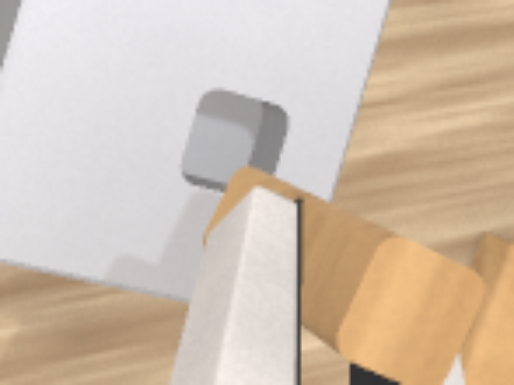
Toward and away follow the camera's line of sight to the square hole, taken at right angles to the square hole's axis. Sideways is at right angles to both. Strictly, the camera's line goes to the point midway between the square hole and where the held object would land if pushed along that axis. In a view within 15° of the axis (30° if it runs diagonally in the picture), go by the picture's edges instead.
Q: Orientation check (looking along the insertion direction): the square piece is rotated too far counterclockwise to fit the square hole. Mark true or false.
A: False

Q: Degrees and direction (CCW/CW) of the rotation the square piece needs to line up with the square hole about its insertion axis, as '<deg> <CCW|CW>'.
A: 10 CCW

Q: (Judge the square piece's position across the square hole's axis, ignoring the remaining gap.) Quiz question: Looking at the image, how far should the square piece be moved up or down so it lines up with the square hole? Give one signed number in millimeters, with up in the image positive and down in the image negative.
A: +7.5 mm

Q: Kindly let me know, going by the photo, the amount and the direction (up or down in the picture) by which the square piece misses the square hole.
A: Down, 7.5 mm
